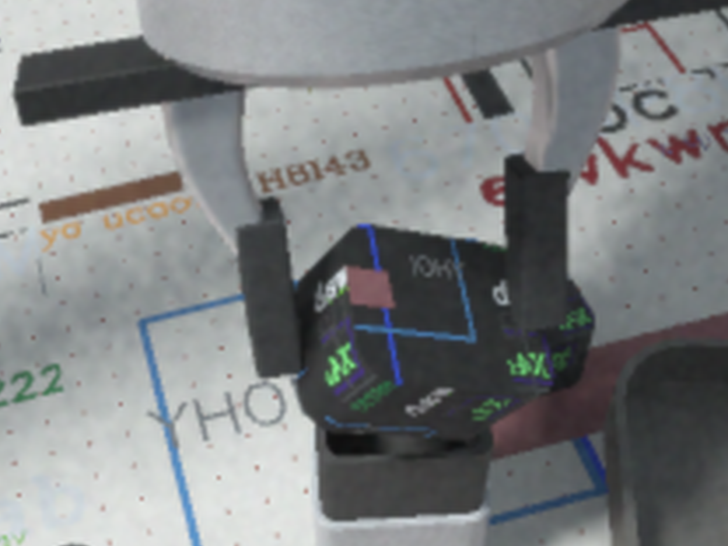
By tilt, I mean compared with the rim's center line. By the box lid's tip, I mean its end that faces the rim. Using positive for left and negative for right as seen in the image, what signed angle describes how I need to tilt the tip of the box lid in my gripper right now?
-30.9°
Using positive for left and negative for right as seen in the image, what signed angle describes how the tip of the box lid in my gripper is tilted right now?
30.9°
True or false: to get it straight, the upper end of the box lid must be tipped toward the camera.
False
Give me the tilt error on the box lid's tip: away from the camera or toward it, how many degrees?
Away from the camera, 6.6°
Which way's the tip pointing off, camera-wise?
Away from the camera.
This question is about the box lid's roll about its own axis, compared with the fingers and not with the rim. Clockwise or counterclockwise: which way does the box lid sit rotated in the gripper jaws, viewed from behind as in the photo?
Clockwise
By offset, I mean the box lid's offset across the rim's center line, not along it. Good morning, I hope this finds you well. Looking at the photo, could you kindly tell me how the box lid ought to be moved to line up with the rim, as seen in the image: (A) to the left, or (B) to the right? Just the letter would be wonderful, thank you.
B
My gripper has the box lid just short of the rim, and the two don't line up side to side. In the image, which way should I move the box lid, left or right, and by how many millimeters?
Right, 3.2 mm
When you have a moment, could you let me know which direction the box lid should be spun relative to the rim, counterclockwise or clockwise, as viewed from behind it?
Clockwise
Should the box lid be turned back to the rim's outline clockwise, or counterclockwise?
clockwise
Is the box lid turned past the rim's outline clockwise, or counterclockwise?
counterclockwise
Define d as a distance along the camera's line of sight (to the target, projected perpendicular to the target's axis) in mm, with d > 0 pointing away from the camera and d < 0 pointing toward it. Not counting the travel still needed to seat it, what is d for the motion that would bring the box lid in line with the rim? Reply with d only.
1.5
